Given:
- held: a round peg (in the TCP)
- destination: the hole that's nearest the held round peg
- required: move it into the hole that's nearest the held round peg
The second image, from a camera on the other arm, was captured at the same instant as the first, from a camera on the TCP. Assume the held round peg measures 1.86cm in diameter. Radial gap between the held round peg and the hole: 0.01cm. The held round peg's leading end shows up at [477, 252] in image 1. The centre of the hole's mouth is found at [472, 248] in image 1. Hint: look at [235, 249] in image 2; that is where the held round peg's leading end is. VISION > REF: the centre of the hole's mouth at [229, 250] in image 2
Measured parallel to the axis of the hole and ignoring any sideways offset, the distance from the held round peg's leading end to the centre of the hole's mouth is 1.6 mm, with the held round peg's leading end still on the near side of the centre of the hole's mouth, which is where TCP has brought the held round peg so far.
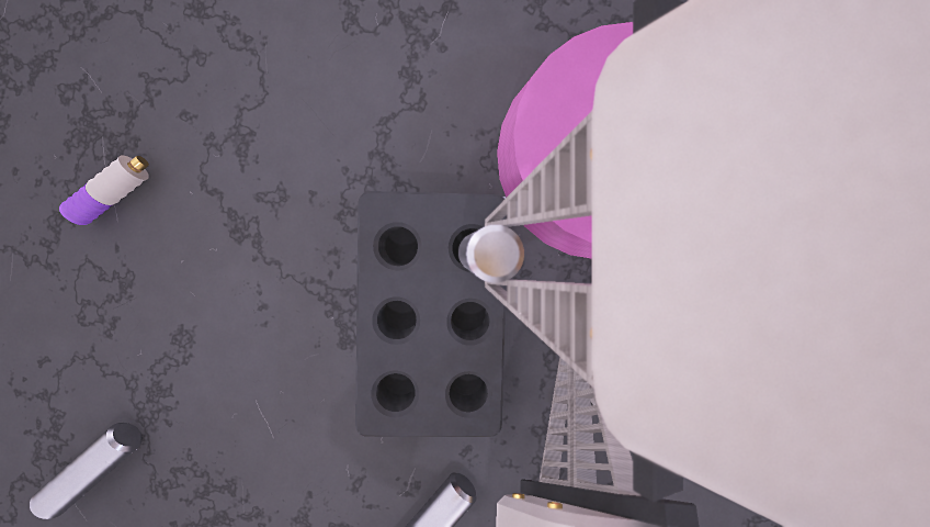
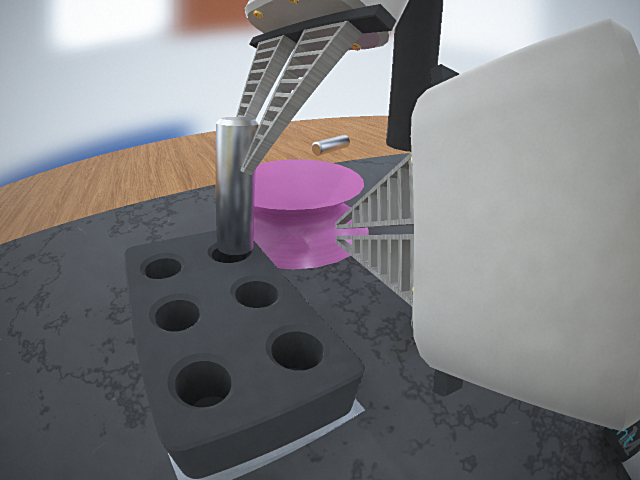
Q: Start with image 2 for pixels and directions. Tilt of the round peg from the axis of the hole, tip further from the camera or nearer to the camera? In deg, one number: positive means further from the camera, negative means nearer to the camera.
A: -1
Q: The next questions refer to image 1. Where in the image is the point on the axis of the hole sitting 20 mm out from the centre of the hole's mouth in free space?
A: [475, 248]
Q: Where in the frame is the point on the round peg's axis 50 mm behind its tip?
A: [490, 253]
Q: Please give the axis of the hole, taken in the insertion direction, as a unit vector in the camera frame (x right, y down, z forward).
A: [-0.04, -0.04, 1.00]
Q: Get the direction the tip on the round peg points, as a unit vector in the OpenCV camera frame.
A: [-0.06, -0.03, 1.00]
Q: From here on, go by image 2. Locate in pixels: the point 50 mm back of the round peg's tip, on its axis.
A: [236, 150]
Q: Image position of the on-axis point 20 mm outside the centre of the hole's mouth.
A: [228, 215]
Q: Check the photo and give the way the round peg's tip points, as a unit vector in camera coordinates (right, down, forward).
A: [-0.11, 0.88, 0.46]
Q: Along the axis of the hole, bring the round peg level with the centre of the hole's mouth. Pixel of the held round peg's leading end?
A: [235, 251]
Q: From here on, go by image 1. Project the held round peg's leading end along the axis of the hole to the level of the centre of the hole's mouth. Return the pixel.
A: [477, 252]
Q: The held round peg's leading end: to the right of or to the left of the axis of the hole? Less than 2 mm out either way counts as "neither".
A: right
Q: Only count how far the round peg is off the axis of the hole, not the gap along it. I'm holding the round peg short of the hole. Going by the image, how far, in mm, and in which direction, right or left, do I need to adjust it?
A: 3 mm, left
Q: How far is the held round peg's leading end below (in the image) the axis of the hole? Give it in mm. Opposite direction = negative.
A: 2
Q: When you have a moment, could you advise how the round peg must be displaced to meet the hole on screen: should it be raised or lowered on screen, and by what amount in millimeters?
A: Raised, 2 mm
